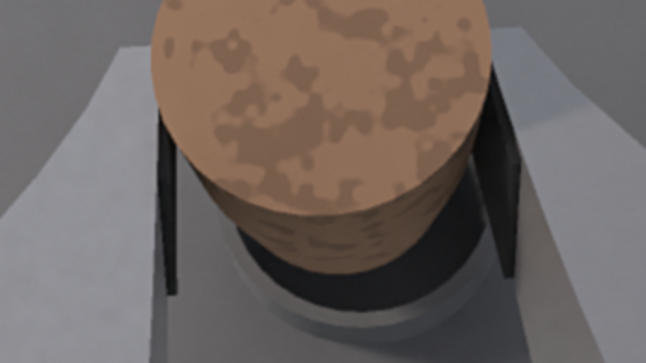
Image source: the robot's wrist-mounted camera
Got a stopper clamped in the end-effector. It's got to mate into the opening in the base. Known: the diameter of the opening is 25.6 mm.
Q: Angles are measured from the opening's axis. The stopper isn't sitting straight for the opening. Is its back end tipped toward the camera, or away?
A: Toward
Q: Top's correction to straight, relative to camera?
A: 2° away from the camera.
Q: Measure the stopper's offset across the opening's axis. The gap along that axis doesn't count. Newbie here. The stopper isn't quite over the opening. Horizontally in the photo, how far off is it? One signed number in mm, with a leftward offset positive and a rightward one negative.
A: +1.9 mm
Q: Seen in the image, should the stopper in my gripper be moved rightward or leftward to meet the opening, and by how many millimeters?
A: Rightward, 1.9 mm
